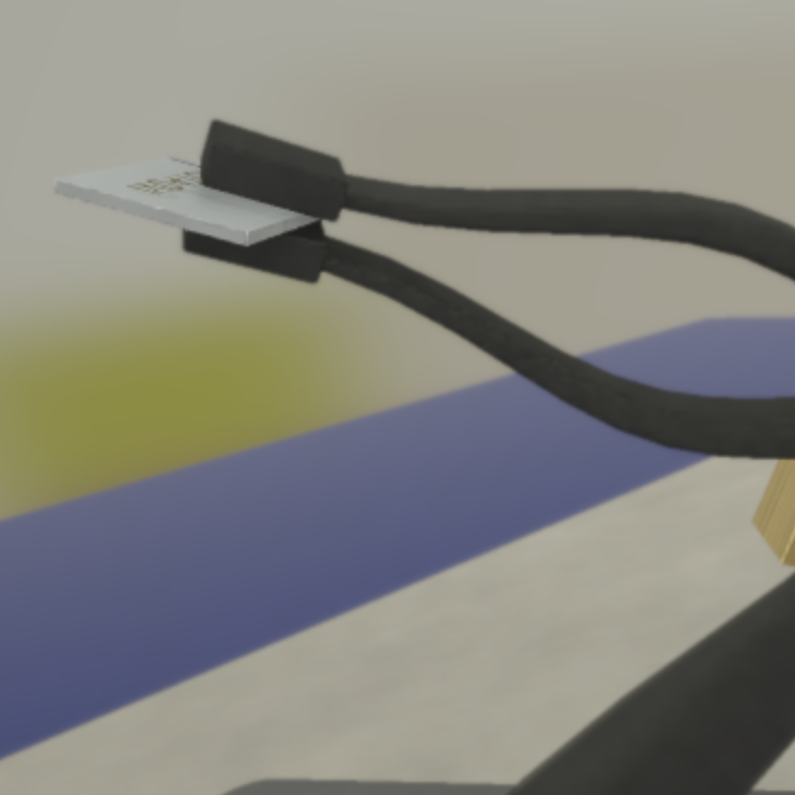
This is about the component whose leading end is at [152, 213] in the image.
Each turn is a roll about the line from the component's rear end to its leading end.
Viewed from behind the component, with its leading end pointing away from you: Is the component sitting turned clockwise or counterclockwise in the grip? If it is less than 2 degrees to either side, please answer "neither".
Clockwise
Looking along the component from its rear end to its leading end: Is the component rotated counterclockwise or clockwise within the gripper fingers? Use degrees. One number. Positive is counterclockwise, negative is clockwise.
-6
